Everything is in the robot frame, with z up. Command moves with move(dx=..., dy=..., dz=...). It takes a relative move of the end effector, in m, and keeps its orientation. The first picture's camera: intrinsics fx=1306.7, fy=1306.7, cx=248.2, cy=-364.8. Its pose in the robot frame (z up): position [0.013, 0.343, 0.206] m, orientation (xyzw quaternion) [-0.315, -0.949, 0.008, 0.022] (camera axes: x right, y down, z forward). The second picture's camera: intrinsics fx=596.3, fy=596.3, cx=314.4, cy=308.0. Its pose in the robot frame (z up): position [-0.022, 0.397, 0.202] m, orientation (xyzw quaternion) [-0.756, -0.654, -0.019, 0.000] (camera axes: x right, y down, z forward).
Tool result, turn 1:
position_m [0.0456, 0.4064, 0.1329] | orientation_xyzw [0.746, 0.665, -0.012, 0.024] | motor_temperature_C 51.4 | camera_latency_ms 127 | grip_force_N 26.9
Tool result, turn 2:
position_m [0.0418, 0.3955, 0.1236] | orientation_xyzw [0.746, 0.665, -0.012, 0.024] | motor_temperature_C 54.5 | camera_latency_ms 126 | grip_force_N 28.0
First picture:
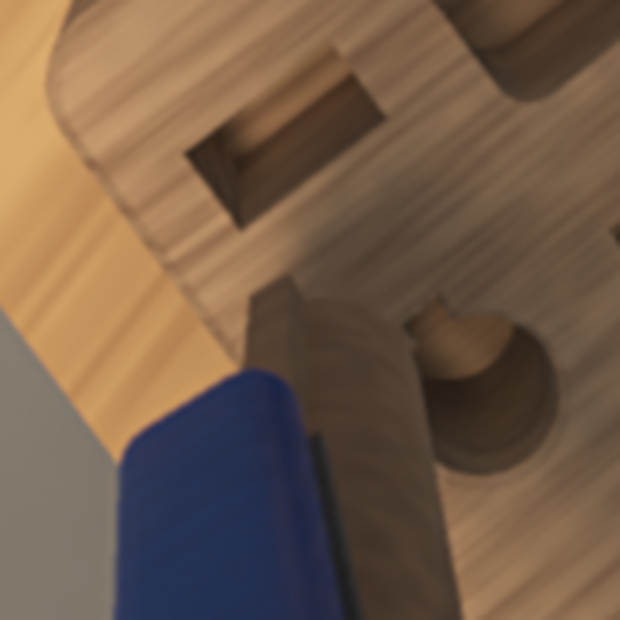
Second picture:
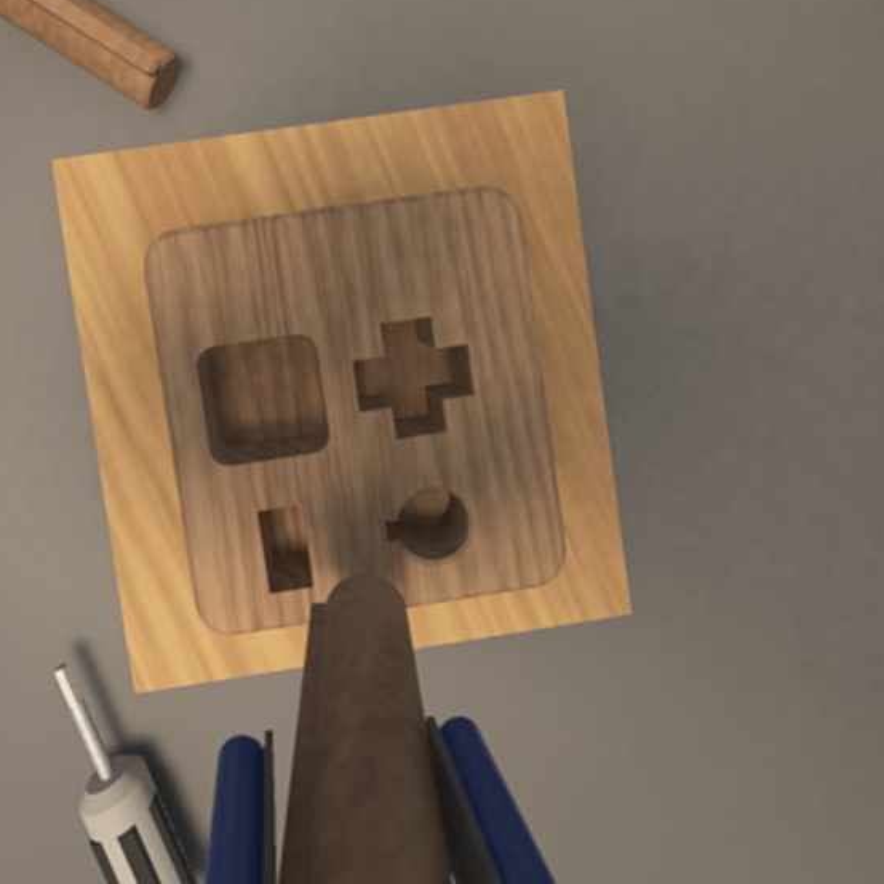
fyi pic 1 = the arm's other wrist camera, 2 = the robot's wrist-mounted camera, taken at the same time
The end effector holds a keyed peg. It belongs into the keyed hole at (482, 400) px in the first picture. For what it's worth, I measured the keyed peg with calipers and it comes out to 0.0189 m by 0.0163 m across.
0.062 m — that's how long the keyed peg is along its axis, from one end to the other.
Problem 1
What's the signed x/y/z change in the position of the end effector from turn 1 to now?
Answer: [-0.0038, -0.0109, -0.0093]

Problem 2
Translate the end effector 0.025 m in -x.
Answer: move(dx=-0.0250, dy=0.0000, dz=0.0000)

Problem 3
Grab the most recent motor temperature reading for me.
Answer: 54.5 C

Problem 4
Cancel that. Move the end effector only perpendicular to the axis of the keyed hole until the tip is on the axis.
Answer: move(dx=-0.0078, dy=0.0187, dz=0.0000)
